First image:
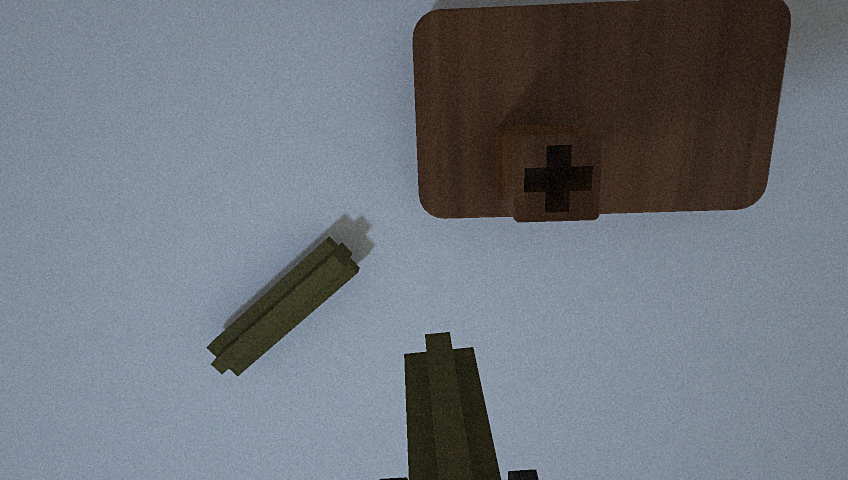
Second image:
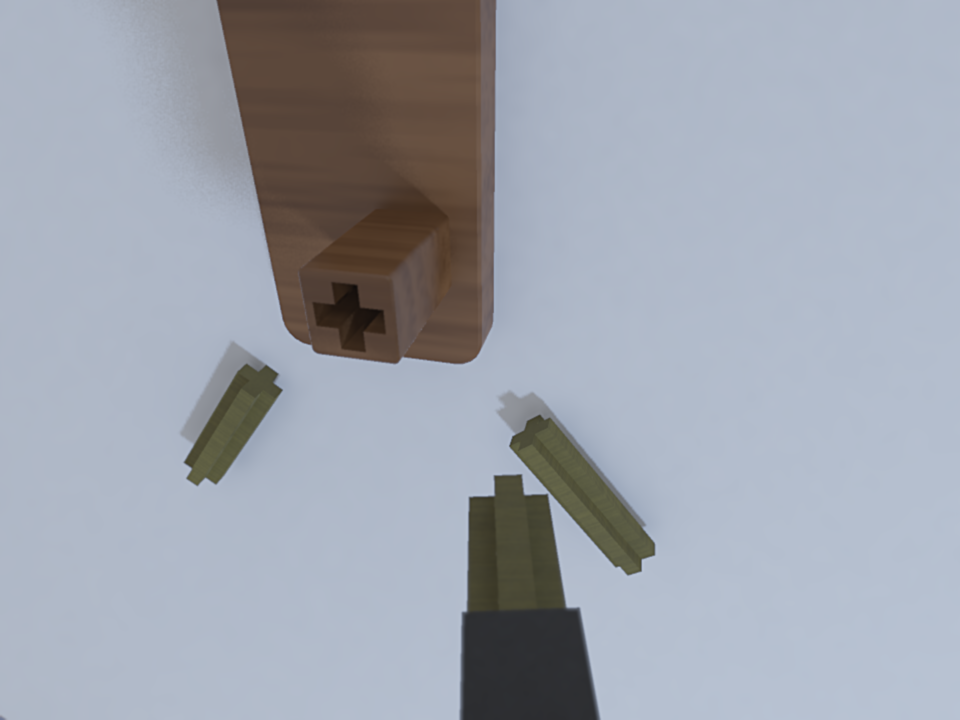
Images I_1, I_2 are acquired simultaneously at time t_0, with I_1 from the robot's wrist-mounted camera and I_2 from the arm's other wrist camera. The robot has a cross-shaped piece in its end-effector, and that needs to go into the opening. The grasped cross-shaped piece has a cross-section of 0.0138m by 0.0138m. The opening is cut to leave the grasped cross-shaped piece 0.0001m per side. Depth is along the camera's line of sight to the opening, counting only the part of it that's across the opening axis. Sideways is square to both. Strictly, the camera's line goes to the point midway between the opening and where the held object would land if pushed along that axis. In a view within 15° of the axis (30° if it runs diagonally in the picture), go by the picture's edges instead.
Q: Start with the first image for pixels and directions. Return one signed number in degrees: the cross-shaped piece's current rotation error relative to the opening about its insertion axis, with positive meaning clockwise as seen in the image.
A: -2
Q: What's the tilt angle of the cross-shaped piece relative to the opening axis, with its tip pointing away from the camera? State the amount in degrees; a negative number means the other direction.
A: -15
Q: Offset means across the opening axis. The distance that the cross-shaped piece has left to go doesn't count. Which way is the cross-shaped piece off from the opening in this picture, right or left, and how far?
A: Left, 35 mm
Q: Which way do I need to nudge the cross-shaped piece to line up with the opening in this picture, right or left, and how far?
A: Right, 35 mm
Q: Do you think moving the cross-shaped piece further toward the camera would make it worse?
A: No
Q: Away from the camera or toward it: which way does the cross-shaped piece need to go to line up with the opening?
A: toward
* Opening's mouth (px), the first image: [558, 179]
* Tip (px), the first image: [439, 359]
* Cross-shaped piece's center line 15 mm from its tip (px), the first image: [446, 419]
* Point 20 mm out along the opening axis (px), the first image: [585, 197]
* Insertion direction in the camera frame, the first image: [0.02, -0.27, 0.96]
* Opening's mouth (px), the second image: [349, 318]
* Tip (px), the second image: [508, 505]
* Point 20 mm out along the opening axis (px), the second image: [294, 376]
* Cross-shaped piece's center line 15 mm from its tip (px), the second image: [513, 573]
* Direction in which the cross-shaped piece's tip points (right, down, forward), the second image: [-0.01, -0.46, 0.89]
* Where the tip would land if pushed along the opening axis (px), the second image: [523, 453]
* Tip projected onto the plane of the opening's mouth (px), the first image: [439, 328]
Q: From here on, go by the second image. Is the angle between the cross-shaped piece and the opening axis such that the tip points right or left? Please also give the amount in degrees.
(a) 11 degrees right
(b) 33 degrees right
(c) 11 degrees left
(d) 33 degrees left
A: c
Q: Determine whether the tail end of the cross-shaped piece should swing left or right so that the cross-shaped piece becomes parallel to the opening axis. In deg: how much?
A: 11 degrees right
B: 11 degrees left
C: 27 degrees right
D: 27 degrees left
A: B
